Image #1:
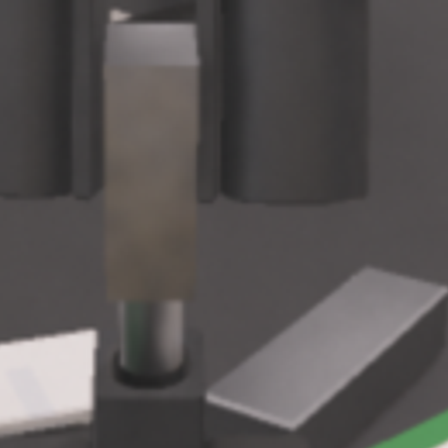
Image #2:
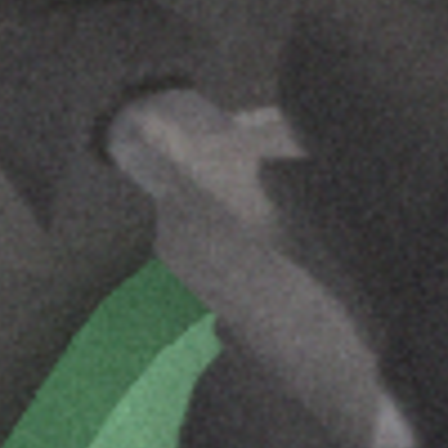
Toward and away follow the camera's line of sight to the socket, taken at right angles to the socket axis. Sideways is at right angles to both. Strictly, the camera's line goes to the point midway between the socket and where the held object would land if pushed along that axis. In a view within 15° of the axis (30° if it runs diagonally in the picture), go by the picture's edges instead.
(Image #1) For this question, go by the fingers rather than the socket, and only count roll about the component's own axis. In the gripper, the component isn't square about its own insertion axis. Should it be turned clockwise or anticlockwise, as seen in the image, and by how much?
clockwise, 9°

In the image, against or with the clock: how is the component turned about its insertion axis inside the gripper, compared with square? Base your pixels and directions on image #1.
against the clock

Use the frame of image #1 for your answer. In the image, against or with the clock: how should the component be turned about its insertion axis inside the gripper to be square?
with the clock
